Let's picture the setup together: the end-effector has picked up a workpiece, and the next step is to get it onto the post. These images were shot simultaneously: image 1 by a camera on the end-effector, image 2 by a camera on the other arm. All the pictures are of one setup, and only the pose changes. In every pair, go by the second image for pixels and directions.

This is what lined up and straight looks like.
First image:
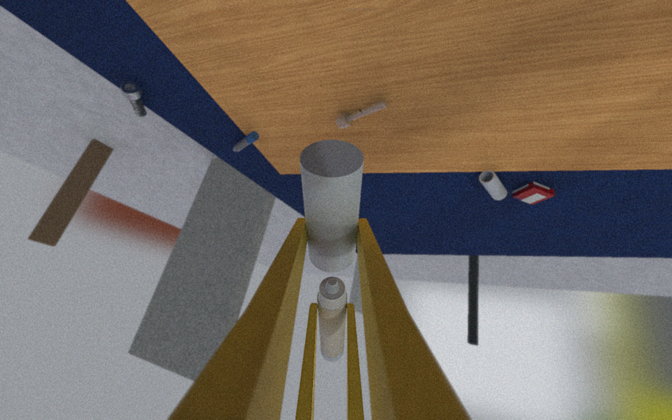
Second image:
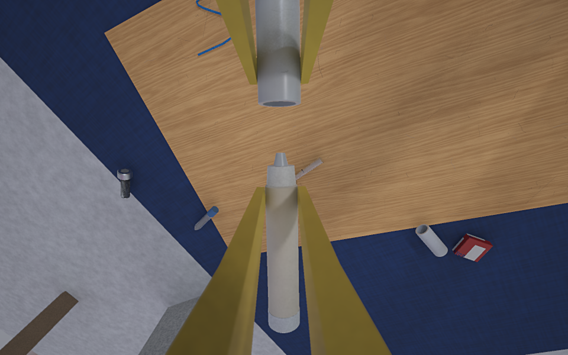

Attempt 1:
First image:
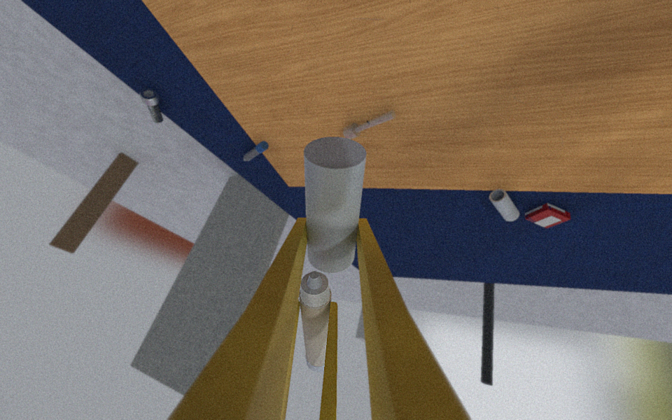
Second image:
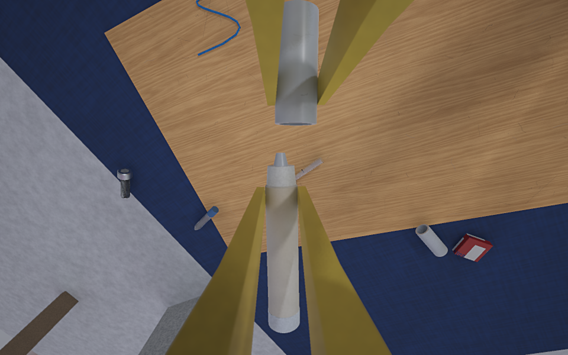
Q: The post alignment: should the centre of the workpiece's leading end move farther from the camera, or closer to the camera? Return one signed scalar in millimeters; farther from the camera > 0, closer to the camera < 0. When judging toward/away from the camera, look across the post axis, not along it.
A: -1.1
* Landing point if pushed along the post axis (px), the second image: (296,152)
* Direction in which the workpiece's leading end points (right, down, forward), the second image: [0.00, 0.99, 0.12]

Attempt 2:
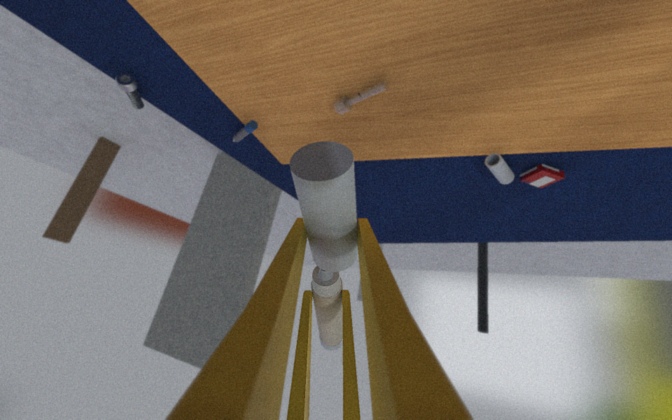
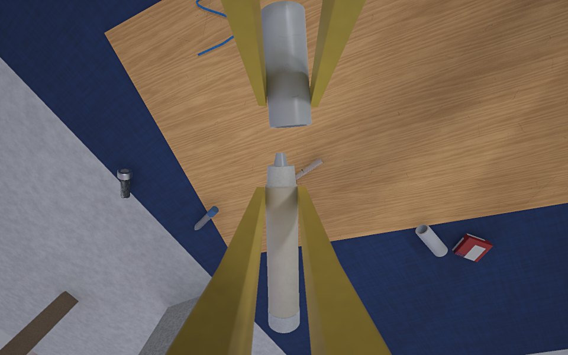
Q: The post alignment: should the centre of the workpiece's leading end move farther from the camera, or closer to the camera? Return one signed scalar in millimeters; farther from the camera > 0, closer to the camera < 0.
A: 0.3
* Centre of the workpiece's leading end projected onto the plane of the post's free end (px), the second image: (291,152)
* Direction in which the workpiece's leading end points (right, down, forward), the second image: [0.07, 0.99, 0.12]

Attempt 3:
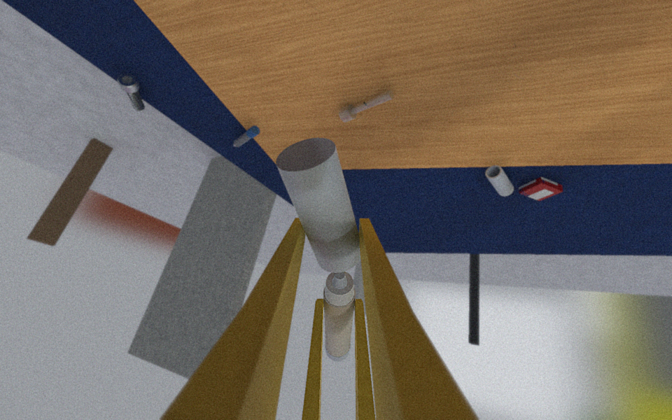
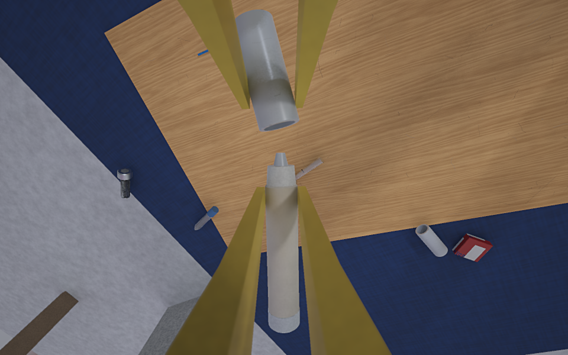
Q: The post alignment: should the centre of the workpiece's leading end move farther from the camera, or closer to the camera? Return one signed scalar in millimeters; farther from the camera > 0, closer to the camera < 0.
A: -1.9
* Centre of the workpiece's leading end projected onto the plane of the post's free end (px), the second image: (280,152)
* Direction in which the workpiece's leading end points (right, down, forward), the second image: [0.26, 0.97, 0.04]

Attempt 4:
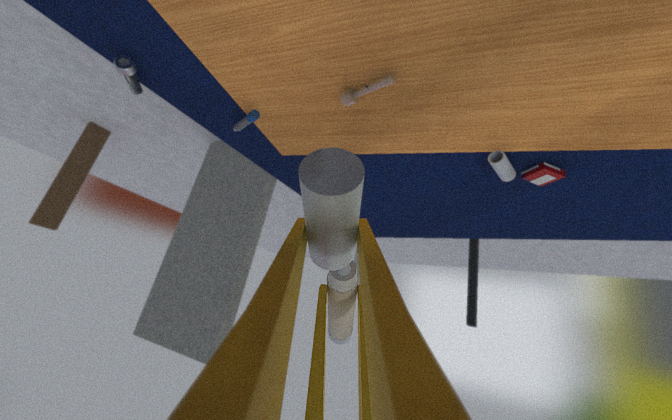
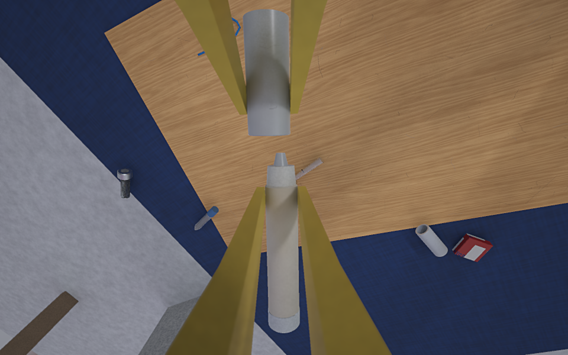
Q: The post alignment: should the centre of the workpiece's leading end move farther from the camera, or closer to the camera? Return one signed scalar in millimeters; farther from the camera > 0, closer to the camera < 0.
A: -0.7
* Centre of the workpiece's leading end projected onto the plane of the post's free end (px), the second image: (269,153)
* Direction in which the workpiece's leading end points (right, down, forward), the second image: [0.02, 0.98, 0.22]

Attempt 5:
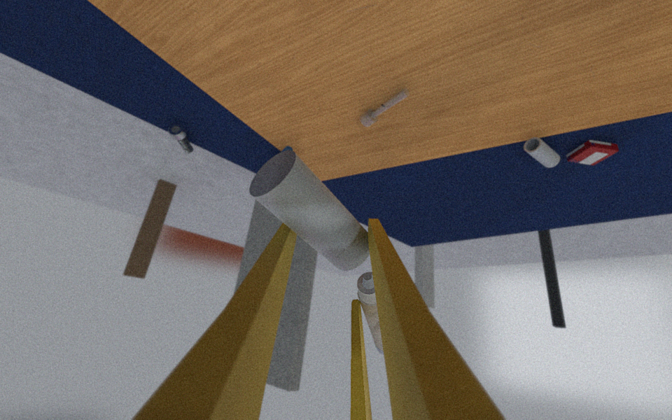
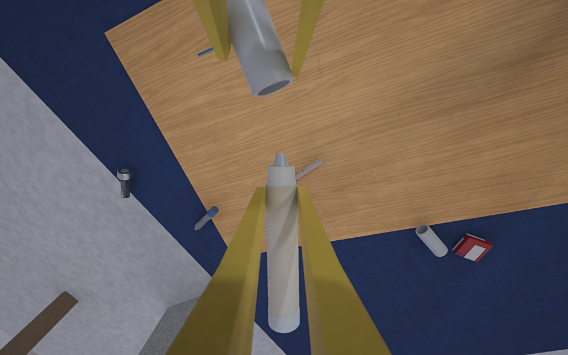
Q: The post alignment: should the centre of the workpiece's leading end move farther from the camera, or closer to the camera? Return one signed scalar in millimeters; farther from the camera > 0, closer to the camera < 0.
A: 3.9
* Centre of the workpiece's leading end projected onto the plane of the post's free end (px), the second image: (275,153)
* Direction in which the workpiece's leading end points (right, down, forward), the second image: [0.37, 0.92, 0.12]
